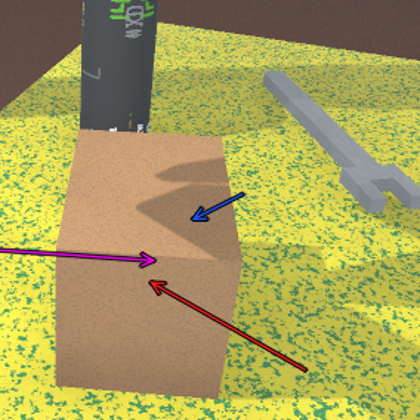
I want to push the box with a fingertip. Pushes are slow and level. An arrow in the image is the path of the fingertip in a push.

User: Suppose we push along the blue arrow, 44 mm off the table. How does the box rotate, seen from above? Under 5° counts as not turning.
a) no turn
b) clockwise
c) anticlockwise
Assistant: c
